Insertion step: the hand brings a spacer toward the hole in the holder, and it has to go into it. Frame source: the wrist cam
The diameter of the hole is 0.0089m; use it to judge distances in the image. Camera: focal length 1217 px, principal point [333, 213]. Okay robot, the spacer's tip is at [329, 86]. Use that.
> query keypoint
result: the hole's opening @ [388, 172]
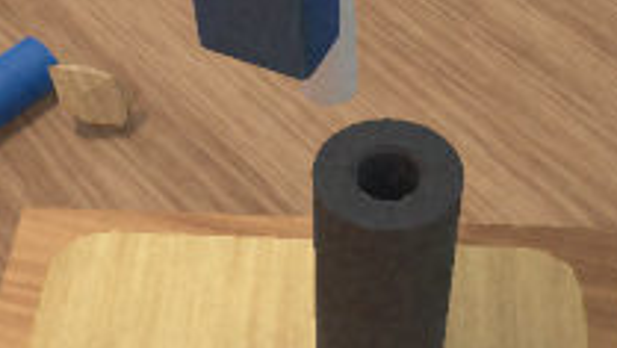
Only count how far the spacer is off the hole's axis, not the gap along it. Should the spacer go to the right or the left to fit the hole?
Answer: It should go to the right.

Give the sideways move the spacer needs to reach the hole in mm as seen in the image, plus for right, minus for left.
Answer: +8.1 mm

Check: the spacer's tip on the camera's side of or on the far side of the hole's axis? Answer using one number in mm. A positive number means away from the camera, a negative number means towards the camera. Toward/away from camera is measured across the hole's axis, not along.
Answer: +4.1

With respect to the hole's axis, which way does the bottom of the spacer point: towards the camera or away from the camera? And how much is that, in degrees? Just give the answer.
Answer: 0 degrees

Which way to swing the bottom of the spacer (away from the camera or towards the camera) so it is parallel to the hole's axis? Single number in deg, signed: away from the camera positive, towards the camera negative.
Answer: 0

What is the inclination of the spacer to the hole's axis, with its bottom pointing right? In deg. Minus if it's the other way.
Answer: +2

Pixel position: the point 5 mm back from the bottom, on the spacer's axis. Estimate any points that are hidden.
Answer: [327, 58]

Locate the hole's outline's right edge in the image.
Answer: [420, 173]

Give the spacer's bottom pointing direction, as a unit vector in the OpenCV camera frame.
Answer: [0.04, 0.65, 0.76]

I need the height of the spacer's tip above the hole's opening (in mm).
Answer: 11.9

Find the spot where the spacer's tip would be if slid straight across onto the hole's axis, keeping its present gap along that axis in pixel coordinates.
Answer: [391, 109]

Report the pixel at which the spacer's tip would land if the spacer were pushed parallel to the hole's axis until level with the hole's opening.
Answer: [329, 149]

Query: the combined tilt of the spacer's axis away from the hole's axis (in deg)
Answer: 2
